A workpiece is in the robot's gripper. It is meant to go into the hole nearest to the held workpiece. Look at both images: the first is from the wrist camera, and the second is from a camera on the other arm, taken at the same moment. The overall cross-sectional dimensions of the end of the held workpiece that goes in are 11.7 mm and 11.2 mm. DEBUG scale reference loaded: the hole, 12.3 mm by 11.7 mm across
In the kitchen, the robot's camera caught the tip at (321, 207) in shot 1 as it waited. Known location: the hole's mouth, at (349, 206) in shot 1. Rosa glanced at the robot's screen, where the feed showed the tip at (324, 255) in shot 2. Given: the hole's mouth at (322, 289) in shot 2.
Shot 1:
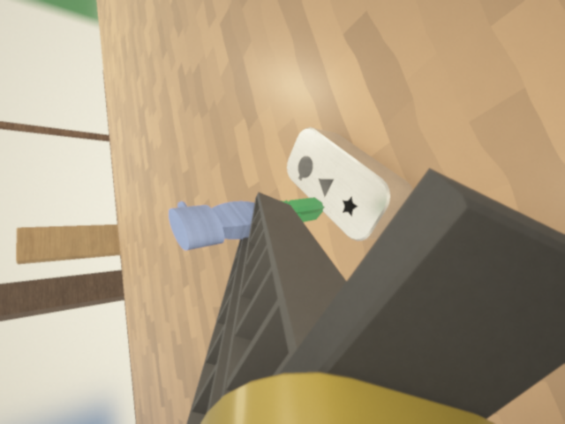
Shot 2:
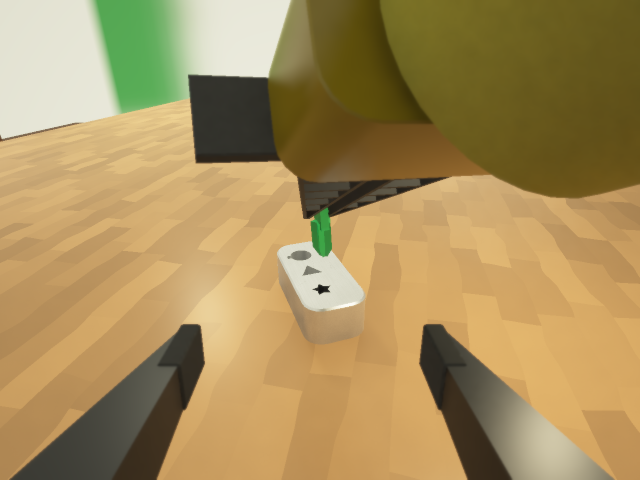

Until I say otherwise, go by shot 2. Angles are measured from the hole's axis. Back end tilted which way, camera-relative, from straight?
Toward the camera.
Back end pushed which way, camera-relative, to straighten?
Away from the camera.
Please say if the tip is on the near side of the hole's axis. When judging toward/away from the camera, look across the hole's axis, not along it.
Yes
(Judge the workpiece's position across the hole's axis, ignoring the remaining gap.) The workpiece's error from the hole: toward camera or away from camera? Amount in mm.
Toward camera, 1 mm.
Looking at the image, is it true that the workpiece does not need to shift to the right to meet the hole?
Yes
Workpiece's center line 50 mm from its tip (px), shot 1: (240, 219)
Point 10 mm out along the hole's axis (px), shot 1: (337, 206)
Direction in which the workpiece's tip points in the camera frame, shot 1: [0.78, -0.11, 0.62]
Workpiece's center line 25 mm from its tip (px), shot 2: (321, 217)
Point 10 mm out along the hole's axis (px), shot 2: (321, 275)
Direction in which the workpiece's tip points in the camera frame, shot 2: [0.08, 0.85, 0.51]
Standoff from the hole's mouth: 25 mm
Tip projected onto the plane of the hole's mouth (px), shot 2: (324, 290)
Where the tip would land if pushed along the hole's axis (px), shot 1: (351, 207)
